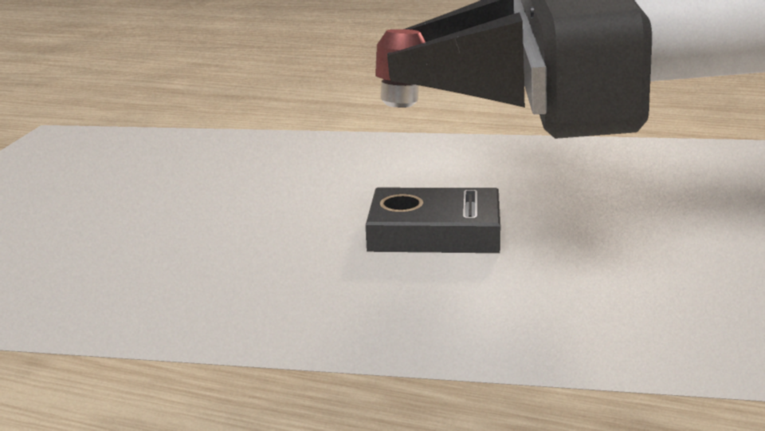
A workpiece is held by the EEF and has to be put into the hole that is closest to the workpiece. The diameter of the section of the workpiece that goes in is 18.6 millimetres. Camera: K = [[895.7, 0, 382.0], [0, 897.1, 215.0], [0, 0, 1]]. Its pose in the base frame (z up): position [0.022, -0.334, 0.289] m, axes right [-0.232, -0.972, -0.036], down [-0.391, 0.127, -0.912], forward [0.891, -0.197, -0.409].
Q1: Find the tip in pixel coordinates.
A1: (398, 104)

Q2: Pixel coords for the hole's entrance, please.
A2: (401, 202)

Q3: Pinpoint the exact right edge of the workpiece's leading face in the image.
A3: (412, 105)

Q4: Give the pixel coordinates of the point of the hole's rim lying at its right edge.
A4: (419, 202)

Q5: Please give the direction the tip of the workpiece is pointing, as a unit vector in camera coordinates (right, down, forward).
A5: [-0.05, 0.94, 0.33]

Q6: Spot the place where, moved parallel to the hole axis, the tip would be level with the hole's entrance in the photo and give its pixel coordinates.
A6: (401, 203)

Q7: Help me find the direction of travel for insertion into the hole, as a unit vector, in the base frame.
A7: [0.00, 0.00, -1.00]

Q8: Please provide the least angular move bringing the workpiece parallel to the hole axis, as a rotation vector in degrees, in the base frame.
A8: [-6, -4, 0]

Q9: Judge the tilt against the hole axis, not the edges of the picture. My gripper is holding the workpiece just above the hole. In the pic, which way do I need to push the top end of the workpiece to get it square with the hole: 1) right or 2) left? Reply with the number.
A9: 2

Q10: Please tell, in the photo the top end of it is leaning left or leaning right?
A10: right

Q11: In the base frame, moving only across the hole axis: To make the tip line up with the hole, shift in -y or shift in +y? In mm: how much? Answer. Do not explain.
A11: -y, 0.1 mm

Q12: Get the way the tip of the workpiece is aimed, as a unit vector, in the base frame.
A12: [-0.07, 0.10, -0.99]

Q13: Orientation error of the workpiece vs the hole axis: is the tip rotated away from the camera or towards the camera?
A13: towards
